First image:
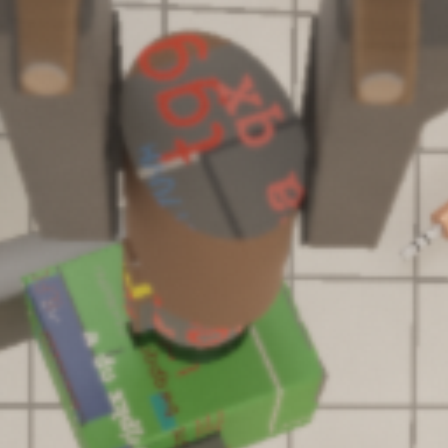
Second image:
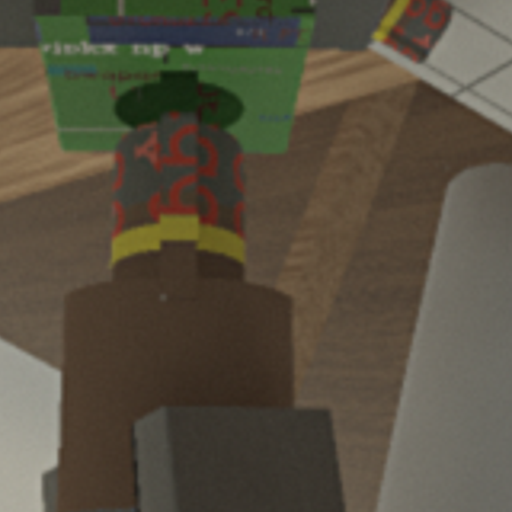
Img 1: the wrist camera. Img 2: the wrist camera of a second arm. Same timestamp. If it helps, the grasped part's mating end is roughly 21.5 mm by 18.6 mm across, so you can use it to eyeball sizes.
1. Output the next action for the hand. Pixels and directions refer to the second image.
It's lined up and straight, so guide it straight in.

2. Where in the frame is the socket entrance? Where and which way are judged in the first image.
(197, 311)

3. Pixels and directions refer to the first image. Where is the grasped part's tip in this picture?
(198, 297)

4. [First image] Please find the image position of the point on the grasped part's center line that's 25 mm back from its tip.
(204, 229)

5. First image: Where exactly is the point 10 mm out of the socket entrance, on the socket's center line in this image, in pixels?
(199, 287)

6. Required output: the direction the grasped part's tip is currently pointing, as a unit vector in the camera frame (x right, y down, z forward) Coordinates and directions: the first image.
[-0.04, 0.29, 0.96]

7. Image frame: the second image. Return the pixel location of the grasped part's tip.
(178, 147)

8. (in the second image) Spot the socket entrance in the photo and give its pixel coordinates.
(178, 109)

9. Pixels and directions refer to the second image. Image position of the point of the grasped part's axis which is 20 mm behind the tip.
(178, 280)

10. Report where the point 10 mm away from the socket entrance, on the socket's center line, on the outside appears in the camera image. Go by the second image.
(178, 173)

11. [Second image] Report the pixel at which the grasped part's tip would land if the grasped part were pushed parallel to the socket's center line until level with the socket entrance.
(179, 109)

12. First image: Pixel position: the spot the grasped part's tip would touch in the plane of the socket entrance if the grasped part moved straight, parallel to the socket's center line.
(197, 311)
